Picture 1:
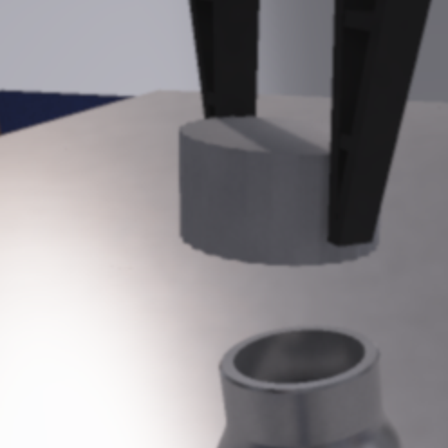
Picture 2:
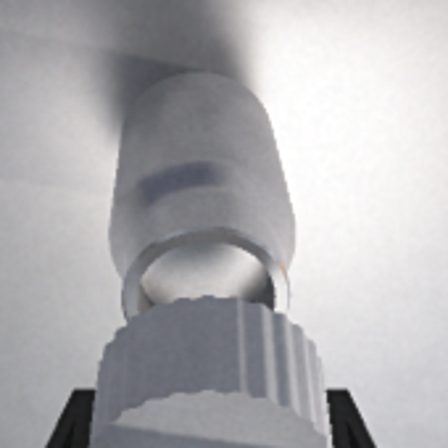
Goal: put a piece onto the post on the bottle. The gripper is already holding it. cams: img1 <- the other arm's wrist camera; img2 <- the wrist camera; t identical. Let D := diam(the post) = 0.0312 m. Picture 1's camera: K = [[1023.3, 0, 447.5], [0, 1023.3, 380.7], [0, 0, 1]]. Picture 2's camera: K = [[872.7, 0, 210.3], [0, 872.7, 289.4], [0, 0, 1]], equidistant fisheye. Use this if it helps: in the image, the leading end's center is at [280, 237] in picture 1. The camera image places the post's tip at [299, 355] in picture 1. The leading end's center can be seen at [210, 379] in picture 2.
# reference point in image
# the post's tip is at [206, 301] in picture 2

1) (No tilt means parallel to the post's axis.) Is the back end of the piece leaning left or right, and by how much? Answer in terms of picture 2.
Left, 2°

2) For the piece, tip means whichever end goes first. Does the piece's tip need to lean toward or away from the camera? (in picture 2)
It needs to lean away from the camera.

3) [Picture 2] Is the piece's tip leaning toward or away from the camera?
It's leaning toward the camera.

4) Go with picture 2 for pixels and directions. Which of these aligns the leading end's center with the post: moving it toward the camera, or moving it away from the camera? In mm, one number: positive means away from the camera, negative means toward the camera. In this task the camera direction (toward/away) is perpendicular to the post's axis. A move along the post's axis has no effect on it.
2

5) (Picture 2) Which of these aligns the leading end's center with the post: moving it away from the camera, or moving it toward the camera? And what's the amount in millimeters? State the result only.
2 mm away

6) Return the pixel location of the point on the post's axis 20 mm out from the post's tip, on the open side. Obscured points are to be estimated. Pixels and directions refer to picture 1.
[290, 257]

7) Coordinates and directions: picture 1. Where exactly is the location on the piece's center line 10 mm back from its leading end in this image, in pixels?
[282, 183]

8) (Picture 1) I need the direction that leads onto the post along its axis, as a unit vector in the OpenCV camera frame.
[0.03, 0.90, 0.43]

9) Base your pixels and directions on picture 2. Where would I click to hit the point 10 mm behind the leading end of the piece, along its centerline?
[210, 427]

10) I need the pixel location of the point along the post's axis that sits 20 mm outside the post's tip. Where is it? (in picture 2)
[210, 370]

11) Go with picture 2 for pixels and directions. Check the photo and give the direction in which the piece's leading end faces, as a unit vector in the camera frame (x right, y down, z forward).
[0.00, -0.65, 0.76]

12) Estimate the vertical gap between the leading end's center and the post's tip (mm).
24

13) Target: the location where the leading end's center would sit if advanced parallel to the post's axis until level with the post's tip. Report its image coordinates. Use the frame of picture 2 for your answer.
[206, 294]

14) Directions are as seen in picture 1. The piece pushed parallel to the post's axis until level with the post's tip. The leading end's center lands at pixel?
[293, 357]

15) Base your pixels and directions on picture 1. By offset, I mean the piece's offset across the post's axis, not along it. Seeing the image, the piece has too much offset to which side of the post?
The left
